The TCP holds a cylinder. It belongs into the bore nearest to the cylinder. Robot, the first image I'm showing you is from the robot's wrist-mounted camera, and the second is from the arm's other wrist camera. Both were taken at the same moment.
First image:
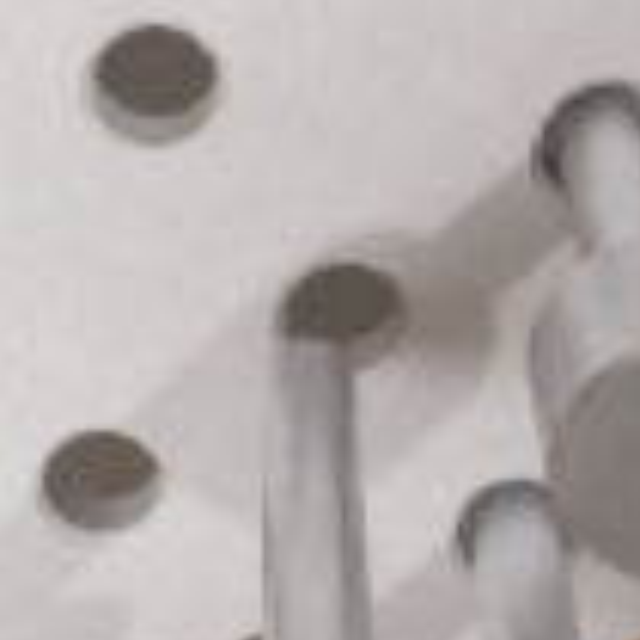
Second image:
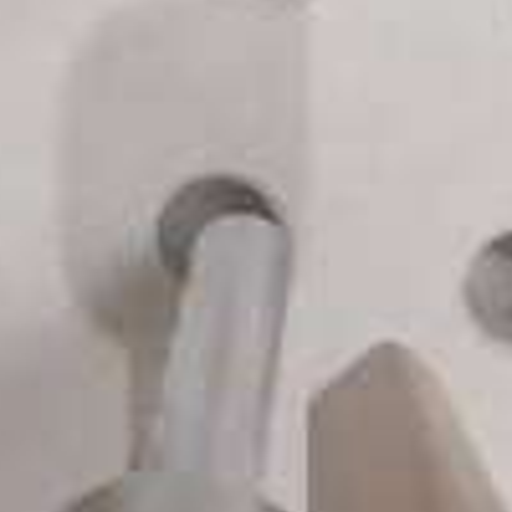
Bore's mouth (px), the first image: (344, 324)
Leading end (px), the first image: (308, 381)
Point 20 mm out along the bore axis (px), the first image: (357, 473)
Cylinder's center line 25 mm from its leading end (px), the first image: (316, 592)
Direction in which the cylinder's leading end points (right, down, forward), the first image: [0.01, -0.60, 0.80]
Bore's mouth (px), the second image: (217, 240)
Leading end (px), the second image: (242, 260)
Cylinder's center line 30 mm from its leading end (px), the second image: (208, 445)
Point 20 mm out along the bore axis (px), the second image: (196, 354)
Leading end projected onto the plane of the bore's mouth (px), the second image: (248, 216)
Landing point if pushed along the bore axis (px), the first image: (304, 322)
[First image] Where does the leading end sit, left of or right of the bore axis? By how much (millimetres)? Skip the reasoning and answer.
Left, 2.7 mm
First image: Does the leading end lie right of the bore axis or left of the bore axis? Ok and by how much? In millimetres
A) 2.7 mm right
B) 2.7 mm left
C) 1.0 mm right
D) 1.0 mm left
B
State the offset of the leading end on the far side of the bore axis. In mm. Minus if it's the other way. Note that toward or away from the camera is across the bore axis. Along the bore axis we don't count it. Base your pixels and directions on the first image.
-0.5
